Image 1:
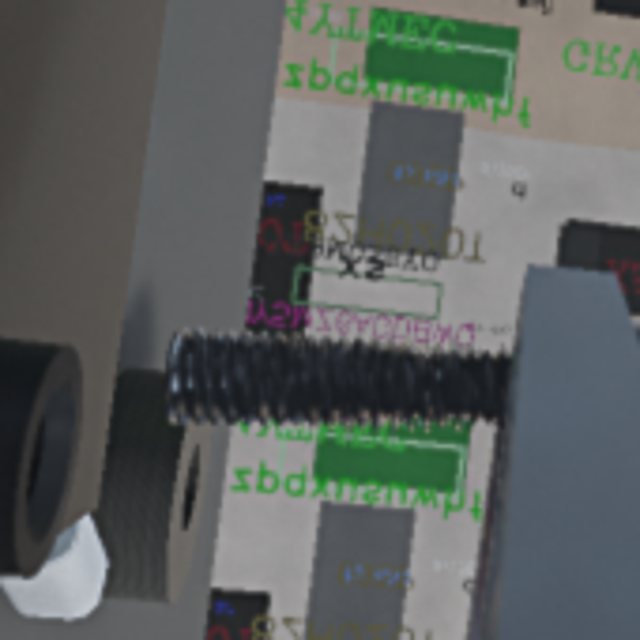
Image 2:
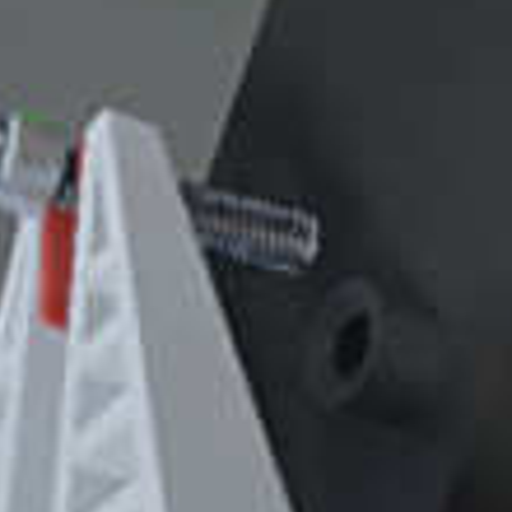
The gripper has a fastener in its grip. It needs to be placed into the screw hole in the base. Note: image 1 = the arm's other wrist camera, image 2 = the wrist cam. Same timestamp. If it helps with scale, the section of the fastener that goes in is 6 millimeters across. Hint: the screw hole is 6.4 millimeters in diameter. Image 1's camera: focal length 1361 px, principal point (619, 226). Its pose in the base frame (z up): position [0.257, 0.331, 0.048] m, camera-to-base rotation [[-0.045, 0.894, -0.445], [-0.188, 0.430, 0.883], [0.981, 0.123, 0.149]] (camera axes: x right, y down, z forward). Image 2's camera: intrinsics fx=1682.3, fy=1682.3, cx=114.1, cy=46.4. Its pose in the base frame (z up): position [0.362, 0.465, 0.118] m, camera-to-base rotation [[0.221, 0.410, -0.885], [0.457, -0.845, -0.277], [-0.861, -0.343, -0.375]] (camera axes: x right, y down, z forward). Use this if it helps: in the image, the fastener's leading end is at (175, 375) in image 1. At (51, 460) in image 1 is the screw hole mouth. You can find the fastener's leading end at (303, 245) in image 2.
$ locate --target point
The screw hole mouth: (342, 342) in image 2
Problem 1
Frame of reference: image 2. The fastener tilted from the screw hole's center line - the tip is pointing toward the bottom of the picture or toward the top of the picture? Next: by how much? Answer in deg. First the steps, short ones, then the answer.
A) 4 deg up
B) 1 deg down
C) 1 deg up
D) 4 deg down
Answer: Tip at (303, 245)
30 mm back along its center line: (17, 164)
If it were straight, that would be at (31, 146)
The difference has a component of 21.4 px toward the bottom of the picture
At about 11.05 px/mm, that's 21.4 / 11.05 = 1.9 mm
Its back end leans asin(1.9 / 30) = 4° that way, so its tip points toward the top of the picture
So: A
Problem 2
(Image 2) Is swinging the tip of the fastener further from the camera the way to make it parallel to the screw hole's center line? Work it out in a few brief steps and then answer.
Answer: If it were straight, the fastener would be seen about 60° from end-on
It's seen about 64° from end-on
Its back end leans 64 - 60 = 4° further from the camera, so its tip points nearer to the camera
So: Yes
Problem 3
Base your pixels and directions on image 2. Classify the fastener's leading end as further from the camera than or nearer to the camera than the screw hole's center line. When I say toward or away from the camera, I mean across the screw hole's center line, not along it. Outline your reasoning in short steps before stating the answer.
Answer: Image 2: tip at (303, 245), screw hole at (342, 342)
Image 1: tip at (175, 375), screw hole at (51, 460)
Let g be the gap along the axis, d the offset away from image 2's camera, and s the offset downward in image 2
s ≈ -7.5 mm
In image 2 it looks 6.3 mm out along the axis: 0.84 g + 0.54 d + 0.01 s = 6.3
In image 1 it looks -5.6 mm across the axis (down is positive): -0.99 d + 0.15 s = -5.6
Solving: g = 4.7 mm, d = 4.5 mm
So: Further
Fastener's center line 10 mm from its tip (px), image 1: (343, 381)
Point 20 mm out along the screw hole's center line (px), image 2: (162, 281)
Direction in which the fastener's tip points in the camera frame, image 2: [0.91, 0.28, 0.31]
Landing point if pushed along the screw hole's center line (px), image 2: (342, 259)
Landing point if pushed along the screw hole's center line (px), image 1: (94, 367)
